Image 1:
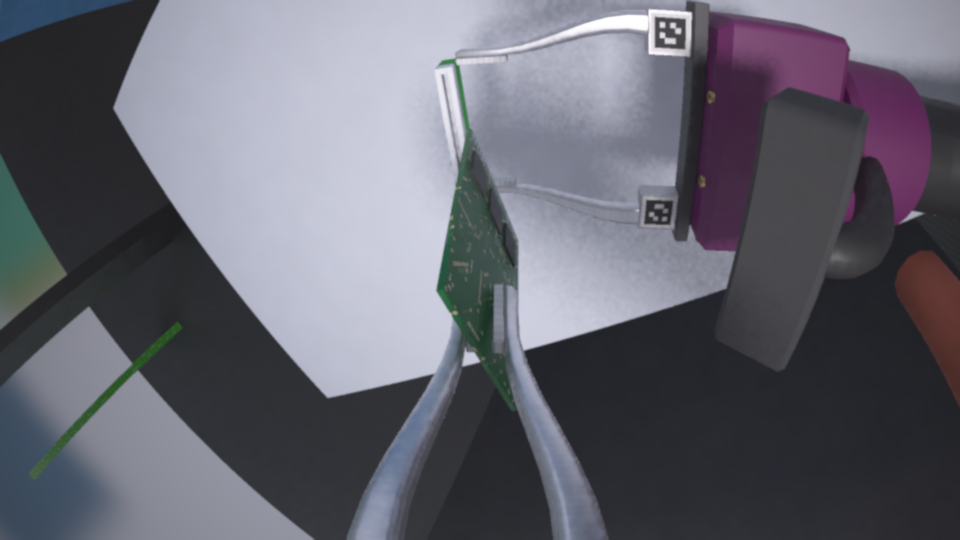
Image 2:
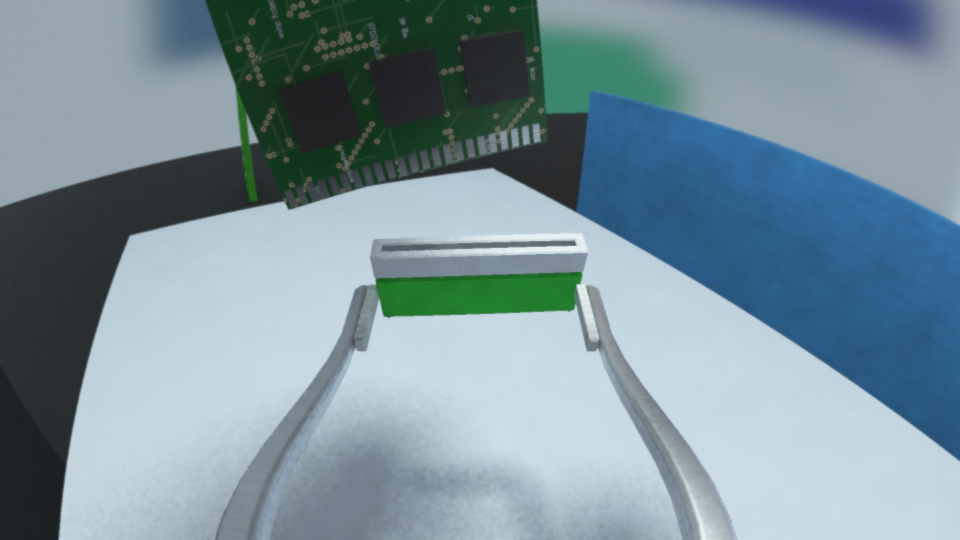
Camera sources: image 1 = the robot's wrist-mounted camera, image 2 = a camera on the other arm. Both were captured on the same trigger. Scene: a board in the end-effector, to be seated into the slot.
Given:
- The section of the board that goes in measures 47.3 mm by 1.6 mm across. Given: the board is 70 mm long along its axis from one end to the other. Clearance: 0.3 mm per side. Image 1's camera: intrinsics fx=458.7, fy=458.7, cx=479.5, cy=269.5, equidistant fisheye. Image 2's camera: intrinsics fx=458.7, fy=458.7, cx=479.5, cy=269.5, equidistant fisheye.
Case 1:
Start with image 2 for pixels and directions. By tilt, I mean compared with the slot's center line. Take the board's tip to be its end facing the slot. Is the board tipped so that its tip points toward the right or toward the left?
Its tip points toward the right.
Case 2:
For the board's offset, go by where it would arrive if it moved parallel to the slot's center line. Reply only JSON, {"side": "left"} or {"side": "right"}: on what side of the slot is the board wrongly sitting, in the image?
{"side": "left"}
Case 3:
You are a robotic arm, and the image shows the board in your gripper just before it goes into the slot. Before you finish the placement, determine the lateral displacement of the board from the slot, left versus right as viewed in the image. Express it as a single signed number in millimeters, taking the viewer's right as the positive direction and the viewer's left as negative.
-12 mm
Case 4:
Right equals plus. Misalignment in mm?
-12 mm
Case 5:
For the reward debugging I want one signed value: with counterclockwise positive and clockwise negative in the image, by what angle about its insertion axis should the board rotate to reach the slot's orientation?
-12°
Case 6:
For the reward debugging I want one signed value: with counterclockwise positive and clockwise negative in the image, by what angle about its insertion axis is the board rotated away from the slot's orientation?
12°
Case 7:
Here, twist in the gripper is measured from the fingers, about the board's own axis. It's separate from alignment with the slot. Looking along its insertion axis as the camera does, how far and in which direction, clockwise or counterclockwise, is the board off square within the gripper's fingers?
It's 21° counterclockwise off square in the fingers.
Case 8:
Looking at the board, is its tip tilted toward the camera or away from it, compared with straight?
toward
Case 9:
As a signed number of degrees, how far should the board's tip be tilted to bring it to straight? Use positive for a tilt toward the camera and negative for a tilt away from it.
-2°
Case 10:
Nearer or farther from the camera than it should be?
nearer
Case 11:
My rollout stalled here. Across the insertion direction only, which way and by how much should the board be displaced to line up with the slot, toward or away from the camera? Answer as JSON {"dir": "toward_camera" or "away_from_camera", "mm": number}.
{"dir": "away_from_camera", "mm": 15}
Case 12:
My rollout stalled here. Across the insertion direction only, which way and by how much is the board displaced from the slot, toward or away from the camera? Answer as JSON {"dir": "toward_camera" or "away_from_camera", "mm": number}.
{"dir": "toward_camera", "mm": 15}
